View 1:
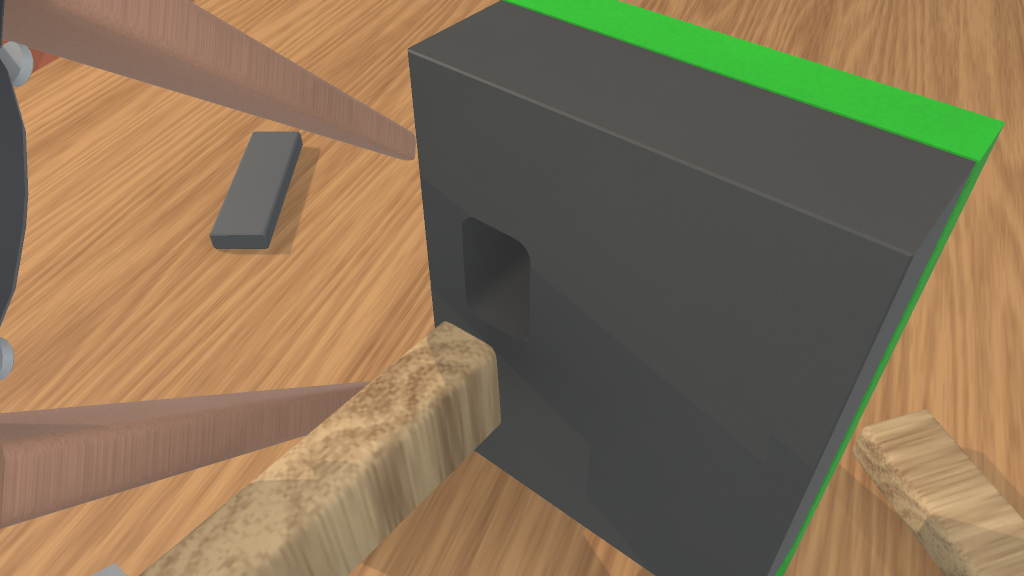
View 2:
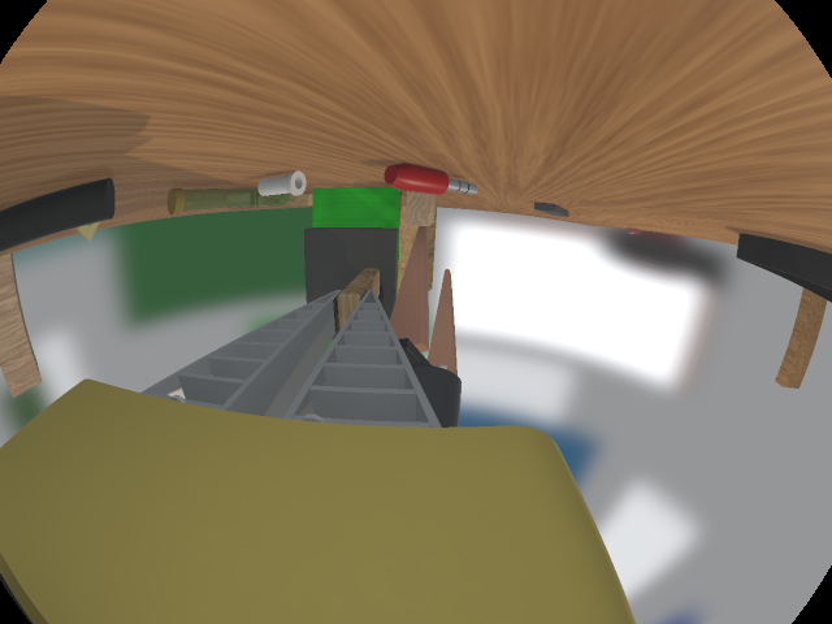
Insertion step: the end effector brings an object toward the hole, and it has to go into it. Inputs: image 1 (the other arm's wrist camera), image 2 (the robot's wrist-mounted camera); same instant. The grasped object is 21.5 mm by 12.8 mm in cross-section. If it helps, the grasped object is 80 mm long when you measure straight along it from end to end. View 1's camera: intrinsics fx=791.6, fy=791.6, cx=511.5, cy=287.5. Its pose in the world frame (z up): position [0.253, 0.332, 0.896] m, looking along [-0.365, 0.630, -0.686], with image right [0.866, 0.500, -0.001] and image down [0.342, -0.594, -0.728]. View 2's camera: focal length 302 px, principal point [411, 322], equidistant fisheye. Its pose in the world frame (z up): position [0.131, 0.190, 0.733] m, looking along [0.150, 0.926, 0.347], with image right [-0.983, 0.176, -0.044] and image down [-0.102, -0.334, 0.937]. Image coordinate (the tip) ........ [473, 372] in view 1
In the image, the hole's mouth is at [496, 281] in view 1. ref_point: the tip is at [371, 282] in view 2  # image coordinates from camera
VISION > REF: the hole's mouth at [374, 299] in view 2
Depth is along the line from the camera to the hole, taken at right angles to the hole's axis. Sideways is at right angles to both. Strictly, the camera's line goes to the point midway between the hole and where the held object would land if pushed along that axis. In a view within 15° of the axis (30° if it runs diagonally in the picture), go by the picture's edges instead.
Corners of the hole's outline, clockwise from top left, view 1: [460, 211], [530, 246], [528, 346], [466, 310]
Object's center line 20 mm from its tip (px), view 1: [395, 444]
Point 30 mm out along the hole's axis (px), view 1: [370, 385]
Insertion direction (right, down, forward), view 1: [0.63, -0.53, 0.57]
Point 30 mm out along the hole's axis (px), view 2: [368, 310]
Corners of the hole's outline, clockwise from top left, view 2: [365, 285], [383, 285], [382, 313], [365, 312]
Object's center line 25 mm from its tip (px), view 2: [366, 289]
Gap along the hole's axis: 8.0 mm
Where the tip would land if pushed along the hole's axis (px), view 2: [373, 279]
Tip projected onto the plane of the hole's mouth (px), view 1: [501, 347]
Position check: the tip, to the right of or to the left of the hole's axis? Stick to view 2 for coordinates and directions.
Left
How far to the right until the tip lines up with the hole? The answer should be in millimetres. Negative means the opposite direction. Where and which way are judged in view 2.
8.7
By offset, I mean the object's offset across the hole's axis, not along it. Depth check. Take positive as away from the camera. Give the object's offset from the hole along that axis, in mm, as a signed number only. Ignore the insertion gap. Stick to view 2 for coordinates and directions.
-13.9
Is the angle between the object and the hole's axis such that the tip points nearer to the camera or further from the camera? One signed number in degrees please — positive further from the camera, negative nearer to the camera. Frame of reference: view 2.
0.5
